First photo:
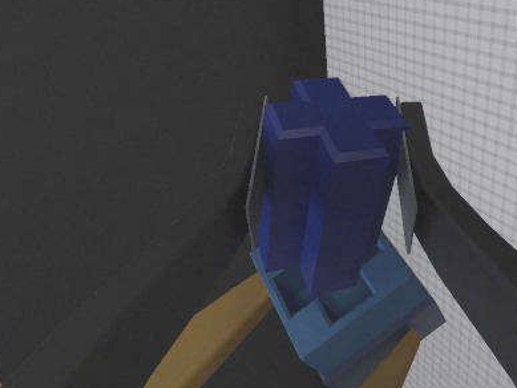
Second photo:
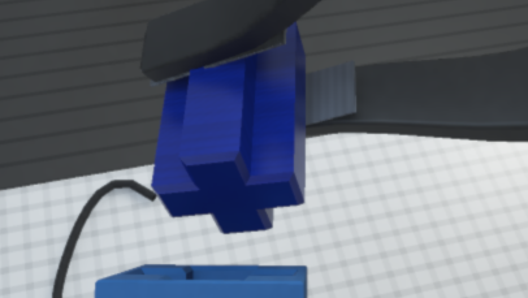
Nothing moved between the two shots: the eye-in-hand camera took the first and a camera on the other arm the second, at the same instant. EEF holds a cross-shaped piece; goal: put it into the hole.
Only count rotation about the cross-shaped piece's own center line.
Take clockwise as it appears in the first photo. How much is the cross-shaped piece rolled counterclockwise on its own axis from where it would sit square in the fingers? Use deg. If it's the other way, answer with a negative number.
19.3
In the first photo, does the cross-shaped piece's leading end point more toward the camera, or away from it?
Away
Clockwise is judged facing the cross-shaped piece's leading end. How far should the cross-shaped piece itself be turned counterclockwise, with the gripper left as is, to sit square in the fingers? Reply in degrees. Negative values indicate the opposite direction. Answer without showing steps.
19.3
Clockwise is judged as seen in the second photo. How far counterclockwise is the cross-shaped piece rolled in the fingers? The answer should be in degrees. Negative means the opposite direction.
-19.3
